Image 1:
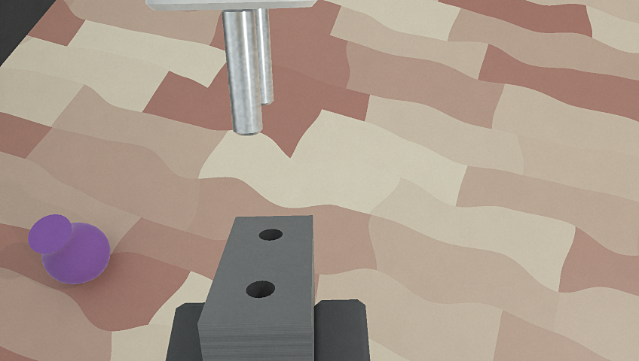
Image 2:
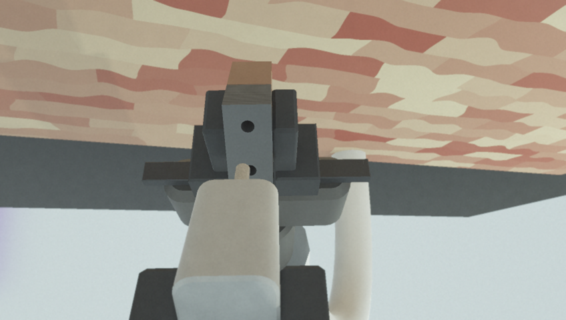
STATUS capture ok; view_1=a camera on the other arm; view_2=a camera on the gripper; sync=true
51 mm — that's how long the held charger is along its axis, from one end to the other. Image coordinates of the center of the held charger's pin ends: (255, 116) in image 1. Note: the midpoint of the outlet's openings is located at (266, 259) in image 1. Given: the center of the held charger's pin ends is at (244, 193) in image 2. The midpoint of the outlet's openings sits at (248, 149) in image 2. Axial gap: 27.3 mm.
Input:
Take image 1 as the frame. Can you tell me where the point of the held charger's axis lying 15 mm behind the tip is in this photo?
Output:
(248, 20)
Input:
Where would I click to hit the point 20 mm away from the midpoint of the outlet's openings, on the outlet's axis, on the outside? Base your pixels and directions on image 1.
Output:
(258, 158)
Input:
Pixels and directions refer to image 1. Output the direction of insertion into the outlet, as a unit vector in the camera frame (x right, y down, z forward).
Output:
[0.02, 0.93, 0.38]
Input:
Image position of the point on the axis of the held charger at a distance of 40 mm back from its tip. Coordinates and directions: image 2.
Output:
(234, 296)
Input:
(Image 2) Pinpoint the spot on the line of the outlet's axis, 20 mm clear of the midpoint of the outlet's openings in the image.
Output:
(245, 180)
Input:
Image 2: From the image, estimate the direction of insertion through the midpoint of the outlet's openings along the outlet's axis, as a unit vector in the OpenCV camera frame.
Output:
[-0.02, -0.53, 0.84]
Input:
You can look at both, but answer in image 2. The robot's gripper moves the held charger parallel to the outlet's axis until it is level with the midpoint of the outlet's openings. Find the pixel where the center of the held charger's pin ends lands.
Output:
(248, 149)
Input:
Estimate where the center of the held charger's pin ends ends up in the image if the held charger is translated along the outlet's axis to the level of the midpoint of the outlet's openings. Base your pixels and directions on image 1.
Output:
(266, 259)
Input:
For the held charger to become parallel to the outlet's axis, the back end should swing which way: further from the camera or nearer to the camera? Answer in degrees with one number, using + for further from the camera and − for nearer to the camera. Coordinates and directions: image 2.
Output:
0.0
